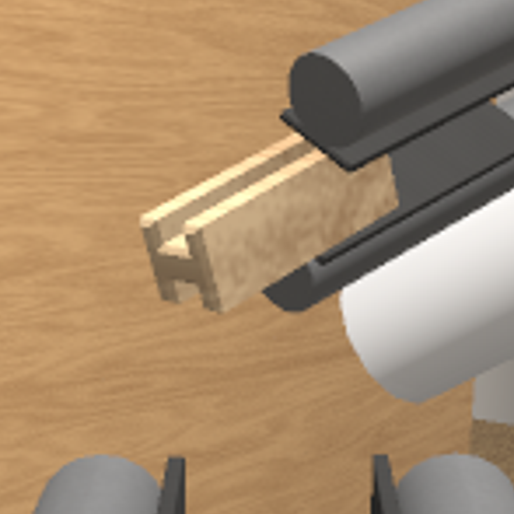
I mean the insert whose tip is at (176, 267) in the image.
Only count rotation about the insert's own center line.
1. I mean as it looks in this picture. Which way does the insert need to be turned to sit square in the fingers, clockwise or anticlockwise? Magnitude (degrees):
31 deg clockwise
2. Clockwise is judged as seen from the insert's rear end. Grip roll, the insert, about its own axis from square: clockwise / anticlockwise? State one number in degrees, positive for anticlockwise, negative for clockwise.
-31
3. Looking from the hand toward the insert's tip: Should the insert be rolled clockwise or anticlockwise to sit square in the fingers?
Anticlockwise
